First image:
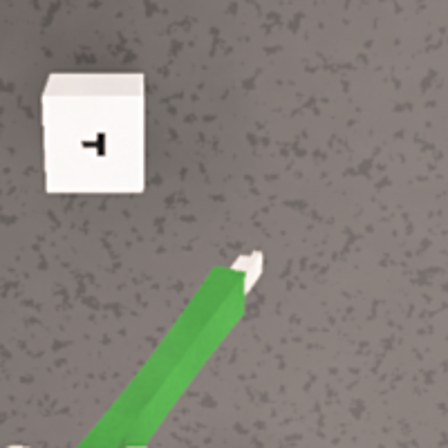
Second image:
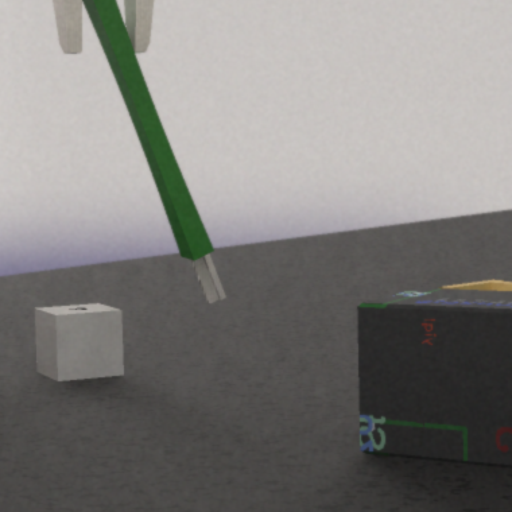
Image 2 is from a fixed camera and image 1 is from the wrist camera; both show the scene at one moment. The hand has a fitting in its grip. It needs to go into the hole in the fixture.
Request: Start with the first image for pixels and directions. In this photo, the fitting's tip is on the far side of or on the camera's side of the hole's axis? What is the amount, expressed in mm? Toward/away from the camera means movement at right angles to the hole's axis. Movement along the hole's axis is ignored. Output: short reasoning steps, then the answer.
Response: The first image: tip at (251, 260), hole at (93, 144)
The second image: tip at (215, 300), hole at (77, 309)
Let g be the gap along the axis, d the offset away from the first image's camera, and s the offset to the right in the first image
s ≈ 23.4 mm
In the first image it looks 13.0 mm out along the axis: 0.29 g + 0.93 d - 0.23 s = 13.0
In the second image it looks 0.8 mm out along the axis: 0.99 g - 0.11 d + 0.04 s = 0.8
Solving: g = 2.0 mm, d = 19.1 mm
=> Far side, 19.1 mm
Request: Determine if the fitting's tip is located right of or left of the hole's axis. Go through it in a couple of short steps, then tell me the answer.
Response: Tip at (251, 260), hole at (93, 144)
Gap along the axis ≈ 1.9 mm
Pushed straight in, it lands at (250, 255)
Its miss has a component of 150.8 px right
Scale that way ≈ 6.46 px/mm
Offset = 150.8 / 6.46 = 23.3 mm
=> Right
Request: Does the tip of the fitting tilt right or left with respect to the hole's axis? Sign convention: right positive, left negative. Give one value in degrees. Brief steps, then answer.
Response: Tip at (251, 260)
50 mm back along its center line: (126, 429)
If it were straight, that would be at (285, 428)
The difference has a component of 158.5 px left
At about 8.47 px/mm, that's 158.5 / 8.47 = 18.7 mm
Its tail end leans asin(18.7 / 50) = 22° that way, so its tip points right
=> 22
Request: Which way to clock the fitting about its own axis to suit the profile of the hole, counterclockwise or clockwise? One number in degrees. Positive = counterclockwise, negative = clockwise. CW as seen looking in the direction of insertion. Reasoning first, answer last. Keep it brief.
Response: Across its tip, its midline runs from (240, 258) to (261, 262)
Matched to the hole, that would run from (240, 258) to (261, 262)
So it's rolled about 0°
=> 0
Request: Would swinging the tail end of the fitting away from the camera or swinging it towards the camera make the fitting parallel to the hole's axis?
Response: Towards
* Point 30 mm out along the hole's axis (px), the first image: (81, 215)
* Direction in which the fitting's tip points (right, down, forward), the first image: [0.35, -0.48, 0.80]
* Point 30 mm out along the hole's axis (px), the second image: (72, 168)
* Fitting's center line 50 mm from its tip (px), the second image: (129, 78)
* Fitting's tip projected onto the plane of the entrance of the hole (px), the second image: (216, 309)
